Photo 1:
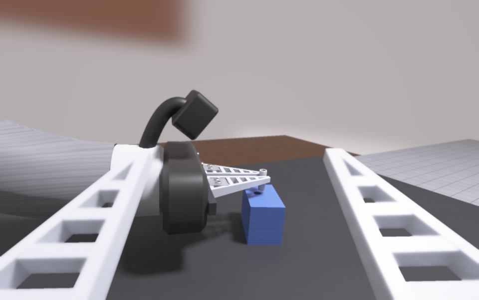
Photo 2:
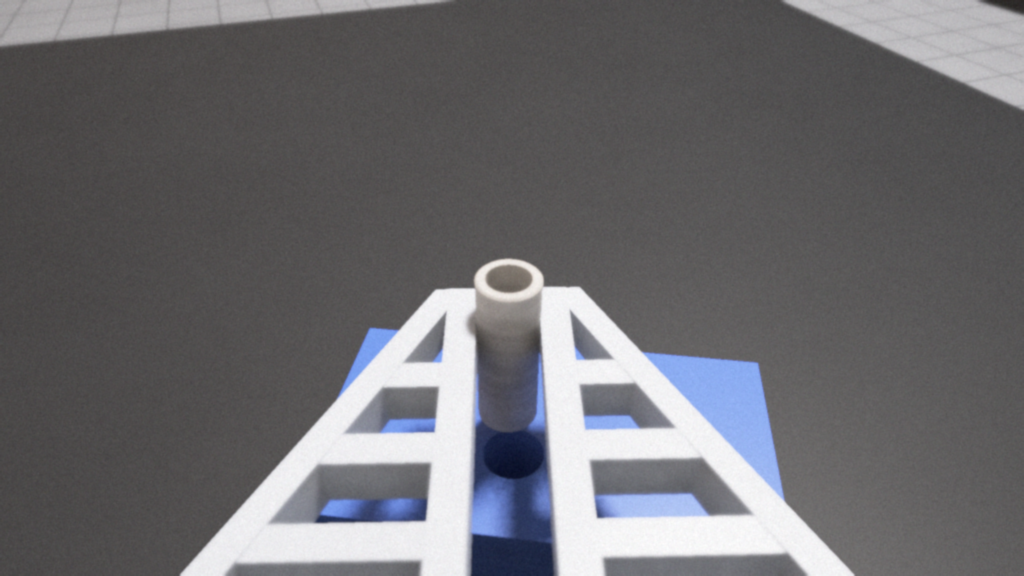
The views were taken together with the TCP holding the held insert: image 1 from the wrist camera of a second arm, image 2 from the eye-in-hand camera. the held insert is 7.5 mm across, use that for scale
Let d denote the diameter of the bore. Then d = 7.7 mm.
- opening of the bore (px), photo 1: (257, 193)
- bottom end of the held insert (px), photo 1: (261, 189)
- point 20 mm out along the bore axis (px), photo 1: (259, 174)
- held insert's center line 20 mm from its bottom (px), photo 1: (263, 171)
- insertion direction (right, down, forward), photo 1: [-0.07, 0.97, 0.23]
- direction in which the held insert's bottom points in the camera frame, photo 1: [-0.07, 0.97, 0.25]
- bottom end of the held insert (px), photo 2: (507, 409)
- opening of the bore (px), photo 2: (513, 453)
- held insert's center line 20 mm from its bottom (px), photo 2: (508, 284)
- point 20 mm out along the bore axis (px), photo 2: (512, 334)
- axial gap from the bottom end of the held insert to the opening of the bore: 3.5 mm
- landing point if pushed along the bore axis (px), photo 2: (508, 427)
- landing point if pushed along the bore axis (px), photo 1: (261, 192)

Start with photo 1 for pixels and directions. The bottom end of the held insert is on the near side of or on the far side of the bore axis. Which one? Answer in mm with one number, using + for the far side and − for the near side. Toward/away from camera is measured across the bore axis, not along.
2.1

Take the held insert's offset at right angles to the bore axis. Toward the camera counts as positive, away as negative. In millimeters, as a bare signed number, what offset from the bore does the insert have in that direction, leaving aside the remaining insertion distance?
-2.1

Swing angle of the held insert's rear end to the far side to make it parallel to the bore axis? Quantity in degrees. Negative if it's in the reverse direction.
1

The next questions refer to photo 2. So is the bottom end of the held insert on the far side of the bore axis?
yes

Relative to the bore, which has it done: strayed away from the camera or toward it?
away

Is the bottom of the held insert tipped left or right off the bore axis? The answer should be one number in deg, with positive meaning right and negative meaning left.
-1

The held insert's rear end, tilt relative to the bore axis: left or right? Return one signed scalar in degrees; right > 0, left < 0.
1
